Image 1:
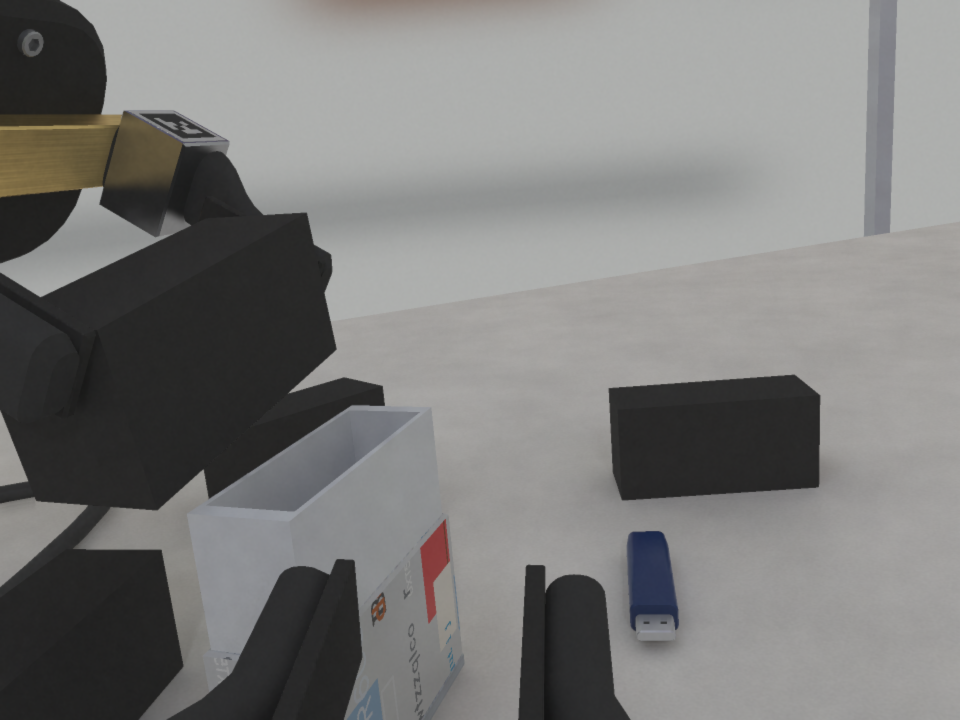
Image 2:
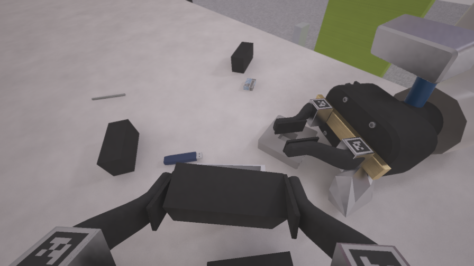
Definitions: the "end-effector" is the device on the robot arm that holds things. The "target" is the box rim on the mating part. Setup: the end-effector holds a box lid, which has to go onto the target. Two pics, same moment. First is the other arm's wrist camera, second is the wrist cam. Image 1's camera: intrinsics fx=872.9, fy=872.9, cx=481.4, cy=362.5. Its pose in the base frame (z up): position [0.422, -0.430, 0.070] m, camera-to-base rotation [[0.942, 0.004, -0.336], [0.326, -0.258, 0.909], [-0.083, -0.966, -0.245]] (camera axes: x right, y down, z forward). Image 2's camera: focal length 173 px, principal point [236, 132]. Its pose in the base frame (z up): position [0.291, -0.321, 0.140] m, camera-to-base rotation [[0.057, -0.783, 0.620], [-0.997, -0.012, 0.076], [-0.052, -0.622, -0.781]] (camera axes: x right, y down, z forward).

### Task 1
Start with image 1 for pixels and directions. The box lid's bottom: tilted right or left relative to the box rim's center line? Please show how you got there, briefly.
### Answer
Bottom at [207, 416]
20 mm back along its center line: [176, 312]
If it were straight, that would be at [188, 307]
The difference has a component of 11.6 px left
At about 6.09 px/mm, that's 11.6 / 6.09 = 1.9 mm
Its back end leans asin(1.9 / 20) = 5° that way, so its bottom points right
Answer: Right

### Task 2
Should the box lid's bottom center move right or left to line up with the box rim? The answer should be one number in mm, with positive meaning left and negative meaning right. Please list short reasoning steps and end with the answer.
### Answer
Bottom at [207, 416], box rim at [326, 452]
Gap along the axis ≈ 6.0 mm
Pushed straight on, it lands at [212, 447]
Its miss has a component of 111.6 px left
Scale that way ≈ 5.84 px/mm
Offset = 111.6 / 5.84 = 19.1 mm
Answer: -19.1

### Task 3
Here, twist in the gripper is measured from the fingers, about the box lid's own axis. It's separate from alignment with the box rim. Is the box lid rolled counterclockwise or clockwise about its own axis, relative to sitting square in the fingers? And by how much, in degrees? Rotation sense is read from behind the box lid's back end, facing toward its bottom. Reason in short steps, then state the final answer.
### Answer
Across its bottom, its midline runs from [155, 414] to [262, 418]
Square in the fingers, that would run from [155, 414] to [262, 418]
So it's rolled about 0°
Answer: 0°

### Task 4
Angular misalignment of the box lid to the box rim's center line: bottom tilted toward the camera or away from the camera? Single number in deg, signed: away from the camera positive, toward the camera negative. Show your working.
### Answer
If it were straight, the box lid would be seen about 75° from end-on
It's seen about 67° from end-on
Its back end leans 75 - 67 = 8° toward the camera, so its bottom points away from the camera
Answer: +8

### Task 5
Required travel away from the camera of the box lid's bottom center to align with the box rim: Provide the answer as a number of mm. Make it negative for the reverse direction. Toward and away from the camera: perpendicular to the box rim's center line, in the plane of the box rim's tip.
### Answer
-13.7

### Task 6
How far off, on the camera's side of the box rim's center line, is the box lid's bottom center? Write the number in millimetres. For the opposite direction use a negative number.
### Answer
-13.7
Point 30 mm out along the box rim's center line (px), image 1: [303, 280]
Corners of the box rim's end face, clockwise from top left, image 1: [186, 513], [352, 405], [431, 407], [289, 521]
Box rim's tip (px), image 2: [229, 174]
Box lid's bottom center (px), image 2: [225, 204]
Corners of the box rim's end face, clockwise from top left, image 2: [197, 163], [265, 164], [266, 187], [192, 184]
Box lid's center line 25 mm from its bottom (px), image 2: [228, 191]
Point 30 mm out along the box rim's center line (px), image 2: [225, 153]
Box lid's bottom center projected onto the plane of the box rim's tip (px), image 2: [226, 207]

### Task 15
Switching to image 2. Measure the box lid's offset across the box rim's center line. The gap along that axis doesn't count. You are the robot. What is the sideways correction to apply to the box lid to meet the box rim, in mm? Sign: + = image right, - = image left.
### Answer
+7.9 mm

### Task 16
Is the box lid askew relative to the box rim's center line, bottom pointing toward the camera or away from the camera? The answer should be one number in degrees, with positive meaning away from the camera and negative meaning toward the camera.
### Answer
+3
